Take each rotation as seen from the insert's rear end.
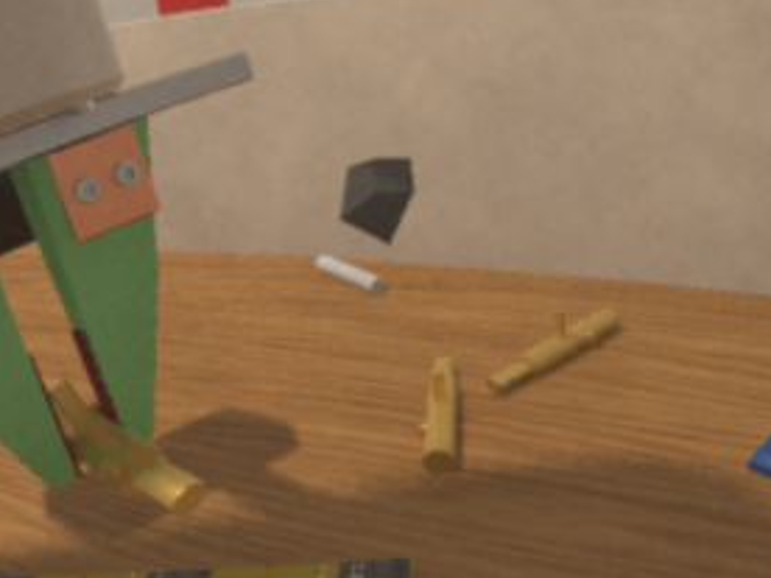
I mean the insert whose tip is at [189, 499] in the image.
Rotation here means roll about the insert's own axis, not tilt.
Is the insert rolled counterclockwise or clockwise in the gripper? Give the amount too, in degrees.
clockwise, 14°
